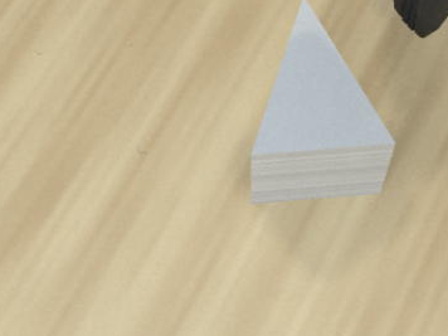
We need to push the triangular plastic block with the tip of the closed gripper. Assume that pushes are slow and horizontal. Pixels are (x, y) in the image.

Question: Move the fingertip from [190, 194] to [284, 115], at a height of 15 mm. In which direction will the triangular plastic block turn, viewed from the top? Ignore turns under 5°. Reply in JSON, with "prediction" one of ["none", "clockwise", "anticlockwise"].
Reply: {"prediction": "none"}
